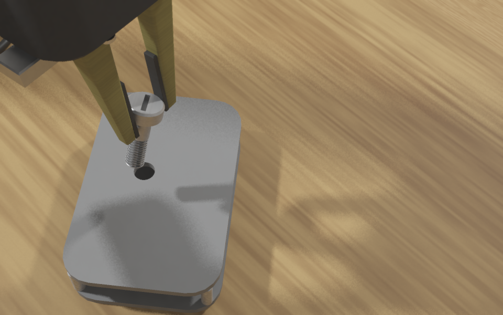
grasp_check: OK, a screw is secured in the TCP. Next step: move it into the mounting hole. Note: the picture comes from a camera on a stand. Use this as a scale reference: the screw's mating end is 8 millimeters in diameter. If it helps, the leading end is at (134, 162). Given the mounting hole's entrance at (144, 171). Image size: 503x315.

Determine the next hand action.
Tilt the screw's rear end 15 deg left and 11 deg toward the camera, pivoting on its leading end. Move the screw 3.4 mm right and 8.1 mm away from the camera. Then push it straight in.
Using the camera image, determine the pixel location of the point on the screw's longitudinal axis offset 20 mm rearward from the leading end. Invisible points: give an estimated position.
(141, 125)
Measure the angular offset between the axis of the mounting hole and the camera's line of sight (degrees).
33 deg
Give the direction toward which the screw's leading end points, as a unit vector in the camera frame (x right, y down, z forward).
[-0.24, 0.73, 0.64]
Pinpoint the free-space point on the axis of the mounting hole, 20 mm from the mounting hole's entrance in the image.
(139, 145)
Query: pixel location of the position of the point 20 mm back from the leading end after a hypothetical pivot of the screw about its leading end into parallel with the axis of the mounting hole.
(129, 133)
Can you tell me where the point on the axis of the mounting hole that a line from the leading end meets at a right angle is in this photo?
(139, 145)
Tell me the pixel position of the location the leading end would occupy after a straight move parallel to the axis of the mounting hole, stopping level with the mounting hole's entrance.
(139, 187)
